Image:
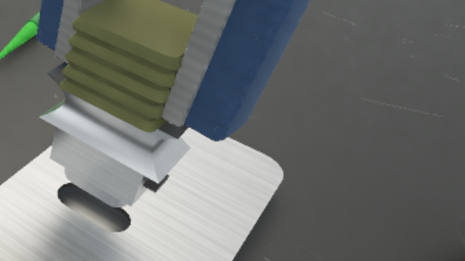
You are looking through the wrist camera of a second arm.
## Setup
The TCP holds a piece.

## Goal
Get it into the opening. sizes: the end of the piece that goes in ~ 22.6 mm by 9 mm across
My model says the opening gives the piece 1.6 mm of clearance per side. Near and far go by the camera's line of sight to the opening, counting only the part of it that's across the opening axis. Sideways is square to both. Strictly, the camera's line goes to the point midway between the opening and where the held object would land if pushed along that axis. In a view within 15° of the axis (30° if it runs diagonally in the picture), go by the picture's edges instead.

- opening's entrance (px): (93, 206)
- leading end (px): (96, 186)
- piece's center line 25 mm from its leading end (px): (117, 120)
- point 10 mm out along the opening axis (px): (100, 184)
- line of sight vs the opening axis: 45.6°
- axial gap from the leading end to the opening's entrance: 0.0104 m
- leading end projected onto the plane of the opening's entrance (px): (89, 209)
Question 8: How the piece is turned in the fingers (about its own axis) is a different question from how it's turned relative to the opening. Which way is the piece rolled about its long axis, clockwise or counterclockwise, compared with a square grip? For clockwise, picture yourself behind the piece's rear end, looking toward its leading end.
counterclockwise
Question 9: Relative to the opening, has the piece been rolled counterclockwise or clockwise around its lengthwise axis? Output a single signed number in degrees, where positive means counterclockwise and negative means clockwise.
0.0
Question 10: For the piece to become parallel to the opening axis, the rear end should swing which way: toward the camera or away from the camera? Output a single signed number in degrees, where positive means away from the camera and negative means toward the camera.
0.3
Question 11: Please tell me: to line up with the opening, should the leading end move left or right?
right
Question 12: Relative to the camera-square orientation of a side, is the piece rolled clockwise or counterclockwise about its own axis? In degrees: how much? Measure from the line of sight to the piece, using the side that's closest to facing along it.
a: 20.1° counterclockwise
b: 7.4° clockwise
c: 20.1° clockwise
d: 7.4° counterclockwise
c
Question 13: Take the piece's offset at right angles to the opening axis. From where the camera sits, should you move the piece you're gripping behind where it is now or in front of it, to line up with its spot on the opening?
Behind
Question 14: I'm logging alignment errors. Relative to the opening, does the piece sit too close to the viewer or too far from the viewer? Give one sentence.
It sits too close to the viewer.
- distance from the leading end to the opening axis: 0.0020 m
